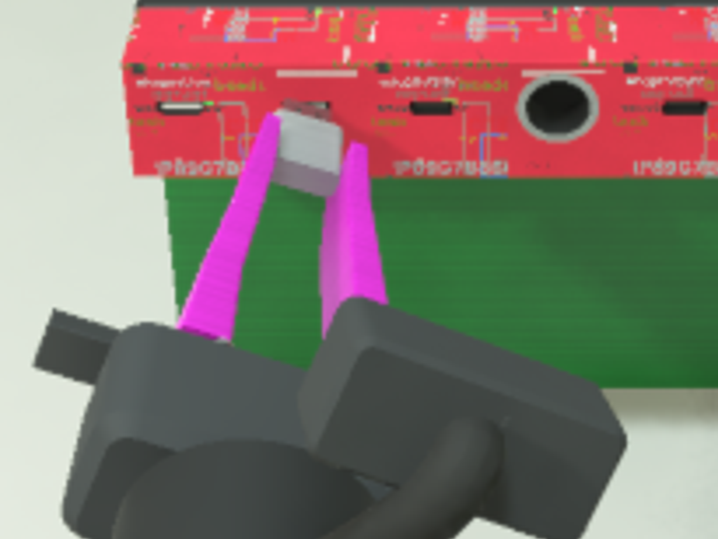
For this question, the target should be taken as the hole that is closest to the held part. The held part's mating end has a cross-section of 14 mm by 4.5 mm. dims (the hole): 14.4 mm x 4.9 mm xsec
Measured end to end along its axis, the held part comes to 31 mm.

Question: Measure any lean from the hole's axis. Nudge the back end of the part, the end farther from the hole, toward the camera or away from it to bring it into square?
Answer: Toward the camera

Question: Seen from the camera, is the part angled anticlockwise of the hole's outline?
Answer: No

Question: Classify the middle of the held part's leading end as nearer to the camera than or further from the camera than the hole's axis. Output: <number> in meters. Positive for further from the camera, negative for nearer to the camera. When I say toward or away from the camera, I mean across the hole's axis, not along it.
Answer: 0.000

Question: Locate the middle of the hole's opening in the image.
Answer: [306, 108]

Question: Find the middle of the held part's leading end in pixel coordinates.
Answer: [306, 109]

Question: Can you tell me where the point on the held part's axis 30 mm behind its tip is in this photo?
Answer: [303, 176]

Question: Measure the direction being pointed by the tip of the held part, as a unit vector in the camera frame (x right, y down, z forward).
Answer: [-0.03, -0.59, 0.81]

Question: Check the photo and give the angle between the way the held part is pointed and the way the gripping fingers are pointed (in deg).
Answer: 6°

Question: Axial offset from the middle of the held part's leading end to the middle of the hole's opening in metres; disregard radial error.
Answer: 0.001 m

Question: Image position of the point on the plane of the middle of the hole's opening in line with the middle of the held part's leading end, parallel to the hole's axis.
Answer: [306, 107]
